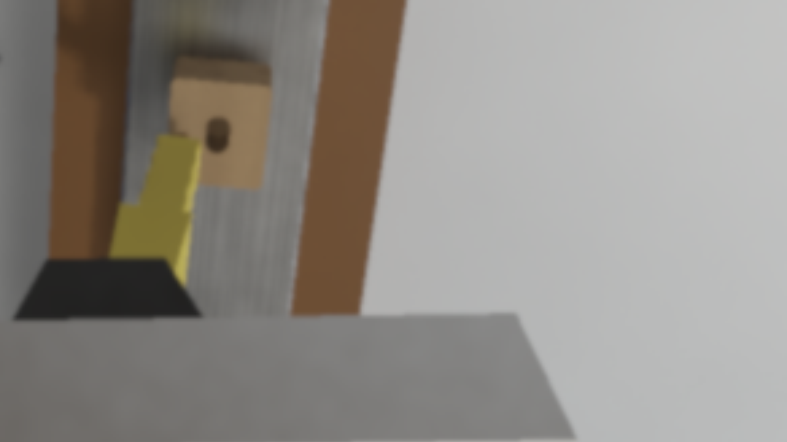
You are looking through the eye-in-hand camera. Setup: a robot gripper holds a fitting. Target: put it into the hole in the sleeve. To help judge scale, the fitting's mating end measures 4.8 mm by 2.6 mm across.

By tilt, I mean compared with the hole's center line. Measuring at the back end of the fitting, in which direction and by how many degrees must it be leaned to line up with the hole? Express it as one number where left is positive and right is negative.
-3°
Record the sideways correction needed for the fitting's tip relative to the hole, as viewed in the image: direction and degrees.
Left, 3°
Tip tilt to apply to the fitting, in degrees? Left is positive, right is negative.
+3°
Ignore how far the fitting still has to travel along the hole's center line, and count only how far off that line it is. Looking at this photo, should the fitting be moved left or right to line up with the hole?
It should be moved right.
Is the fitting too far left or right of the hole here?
left
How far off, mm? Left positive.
4.7 mm
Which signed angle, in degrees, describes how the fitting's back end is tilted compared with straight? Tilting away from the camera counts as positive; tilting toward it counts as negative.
-2°
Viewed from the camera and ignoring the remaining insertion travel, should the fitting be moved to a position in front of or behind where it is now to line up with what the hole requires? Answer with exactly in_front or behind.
in_front
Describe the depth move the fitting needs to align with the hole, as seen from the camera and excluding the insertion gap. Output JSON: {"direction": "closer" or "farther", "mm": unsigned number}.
{"direction": "closer", "mm": 1.5}
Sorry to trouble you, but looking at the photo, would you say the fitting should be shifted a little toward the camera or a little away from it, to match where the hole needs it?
toward
